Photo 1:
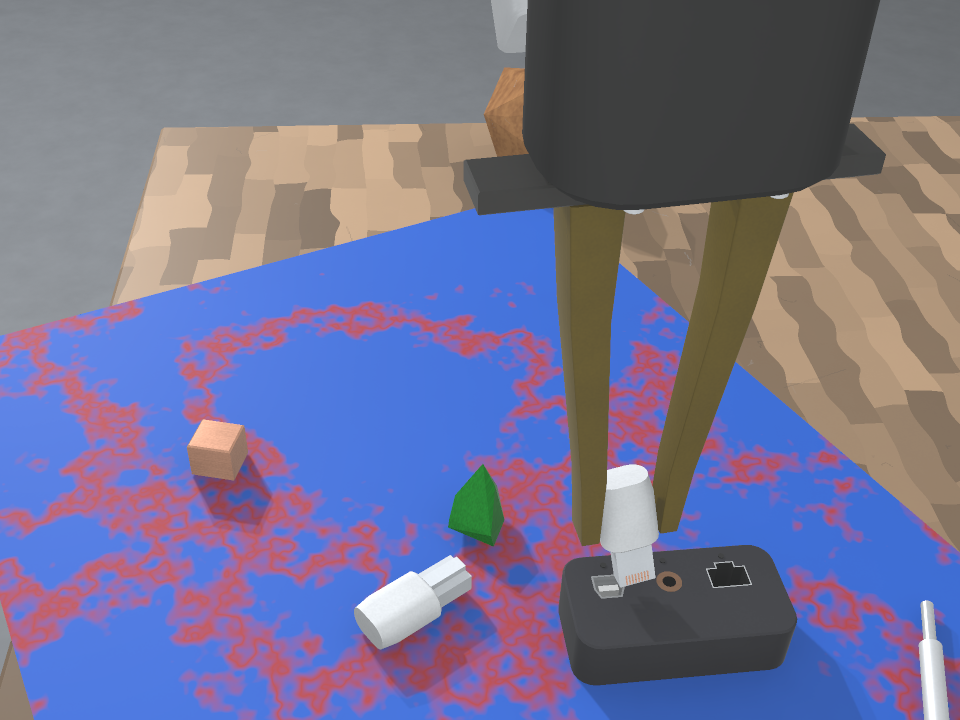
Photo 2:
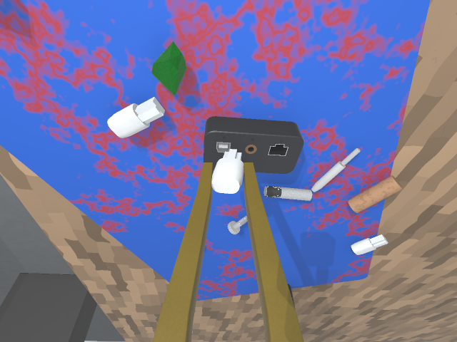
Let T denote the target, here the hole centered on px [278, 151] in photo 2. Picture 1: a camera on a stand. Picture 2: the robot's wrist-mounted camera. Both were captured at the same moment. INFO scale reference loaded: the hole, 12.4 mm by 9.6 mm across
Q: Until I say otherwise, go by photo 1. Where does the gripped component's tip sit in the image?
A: (634, 577)
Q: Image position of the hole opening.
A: (728, 576)
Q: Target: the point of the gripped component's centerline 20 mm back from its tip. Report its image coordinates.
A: (627, 525)
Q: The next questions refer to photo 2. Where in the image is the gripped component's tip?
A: (233, 156)
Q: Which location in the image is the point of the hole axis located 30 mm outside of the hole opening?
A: (285, 180)
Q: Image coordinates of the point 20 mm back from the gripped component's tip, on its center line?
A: (229, 170)
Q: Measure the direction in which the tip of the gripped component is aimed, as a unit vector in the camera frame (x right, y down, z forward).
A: [0.13, -0.51, 0.85]
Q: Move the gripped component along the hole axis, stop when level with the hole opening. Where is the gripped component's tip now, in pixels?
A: (232, 150)
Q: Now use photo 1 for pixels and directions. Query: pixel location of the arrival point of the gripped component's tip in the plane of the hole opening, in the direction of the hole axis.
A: (632, 590)
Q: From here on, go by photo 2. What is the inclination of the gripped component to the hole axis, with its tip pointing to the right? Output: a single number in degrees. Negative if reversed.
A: 6
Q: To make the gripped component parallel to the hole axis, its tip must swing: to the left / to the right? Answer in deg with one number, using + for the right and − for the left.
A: -6
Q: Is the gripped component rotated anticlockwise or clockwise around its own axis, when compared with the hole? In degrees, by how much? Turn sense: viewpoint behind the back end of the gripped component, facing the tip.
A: 5 degrees anticlockwise
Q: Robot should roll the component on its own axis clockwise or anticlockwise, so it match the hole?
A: clockwise
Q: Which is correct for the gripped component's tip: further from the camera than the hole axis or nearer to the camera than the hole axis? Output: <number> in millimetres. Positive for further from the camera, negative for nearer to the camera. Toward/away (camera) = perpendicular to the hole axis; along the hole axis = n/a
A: -7
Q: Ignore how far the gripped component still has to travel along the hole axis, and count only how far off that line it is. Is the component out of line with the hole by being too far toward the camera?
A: Yes
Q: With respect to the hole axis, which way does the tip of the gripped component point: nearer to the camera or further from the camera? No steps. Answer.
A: Further
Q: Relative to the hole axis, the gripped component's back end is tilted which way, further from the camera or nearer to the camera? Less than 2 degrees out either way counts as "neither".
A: Nearer
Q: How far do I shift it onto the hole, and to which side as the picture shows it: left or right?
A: 32 mm to the right
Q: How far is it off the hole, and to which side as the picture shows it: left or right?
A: 32 mm to the left
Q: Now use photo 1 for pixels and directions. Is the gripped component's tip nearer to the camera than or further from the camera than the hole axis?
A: Nearer
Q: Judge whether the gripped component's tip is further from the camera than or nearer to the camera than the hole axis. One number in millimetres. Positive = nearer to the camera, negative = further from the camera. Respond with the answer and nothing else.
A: 16
